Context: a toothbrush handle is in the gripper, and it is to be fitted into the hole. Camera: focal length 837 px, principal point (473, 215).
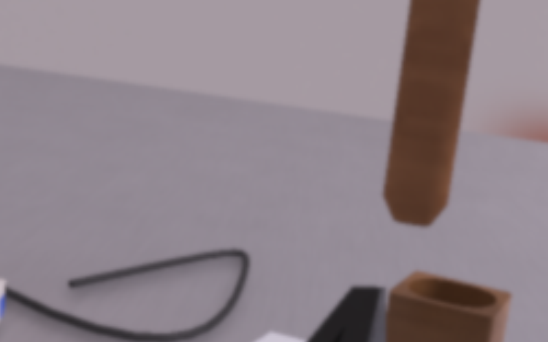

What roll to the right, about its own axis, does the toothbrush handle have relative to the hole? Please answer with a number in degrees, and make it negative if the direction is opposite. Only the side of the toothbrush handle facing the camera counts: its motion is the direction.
15
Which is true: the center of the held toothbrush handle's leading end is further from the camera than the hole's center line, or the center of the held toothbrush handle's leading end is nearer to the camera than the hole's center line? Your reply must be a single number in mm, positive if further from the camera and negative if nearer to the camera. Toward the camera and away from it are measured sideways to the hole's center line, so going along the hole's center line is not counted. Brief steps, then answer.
Lower end at (411, 221), hole at (452, 292)
Gap along the axis ≈ 10.6 mm
Pushed straight in, it lands at (403, 278)
Its miss has a component of 6.7 px further from the camera
Scale that way ≈ 1.7 px/mm
Offset = 6.7 / 1.7 = 3.9 mm
So: 3.9
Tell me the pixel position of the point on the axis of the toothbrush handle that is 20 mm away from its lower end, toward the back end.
(428, 110)
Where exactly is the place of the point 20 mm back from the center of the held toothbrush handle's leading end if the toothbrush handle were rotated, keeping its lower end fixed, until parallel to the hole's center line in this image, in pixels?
(428, 110)
